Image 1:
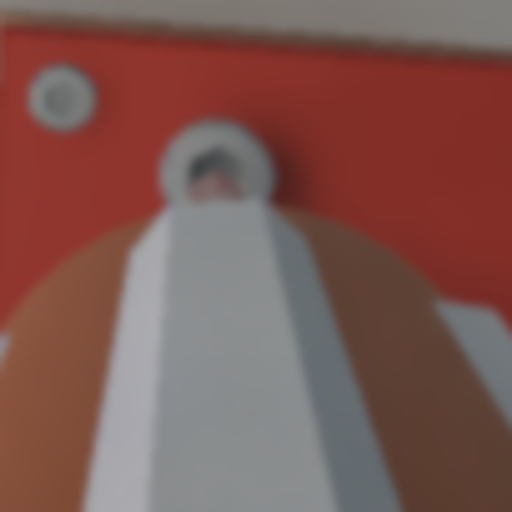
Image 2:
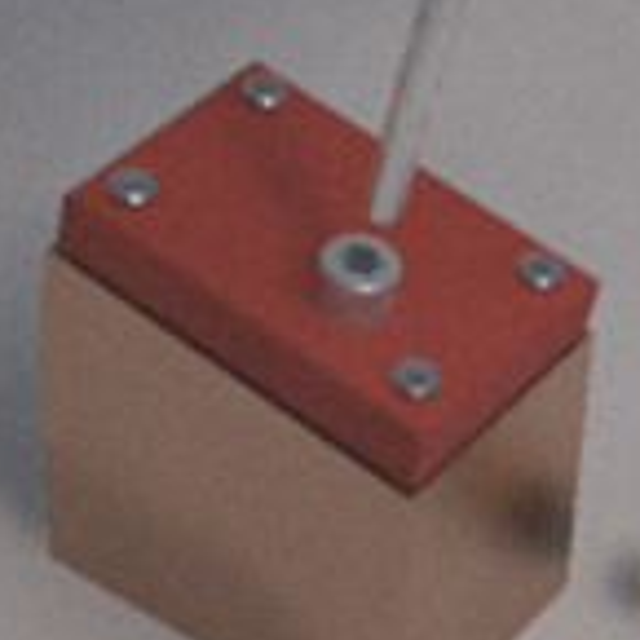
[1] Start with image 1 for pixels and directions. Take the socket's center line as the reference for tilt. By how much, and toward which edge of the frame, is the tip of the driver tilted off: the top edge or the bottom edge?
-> 2° toward the top edge

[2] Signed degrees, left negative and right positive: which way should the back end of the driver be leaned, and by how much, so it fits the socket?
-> +2°

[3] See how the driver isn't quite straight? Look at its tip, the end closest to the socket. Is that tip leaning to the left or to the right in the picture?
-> Right

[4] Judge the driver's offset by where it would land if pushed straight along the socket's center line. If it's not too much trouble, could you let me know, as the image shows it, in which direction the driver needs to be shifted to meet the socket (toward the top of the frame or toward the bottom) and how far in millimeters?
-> Toward the top of the frame, 1 mm

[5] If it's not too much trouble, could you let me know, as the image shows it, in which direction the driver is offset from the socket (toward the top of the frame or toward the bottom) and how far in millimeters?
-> Toward the bottom of the frame, 1 mm
